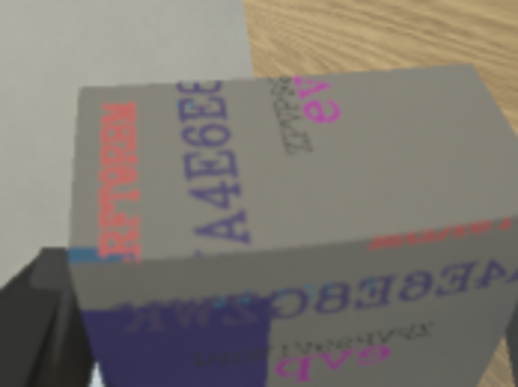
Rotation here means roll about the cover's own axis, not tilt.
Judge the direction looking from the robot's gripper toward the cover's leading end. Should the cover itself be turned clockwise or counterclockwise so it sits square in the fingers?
counterclockwise
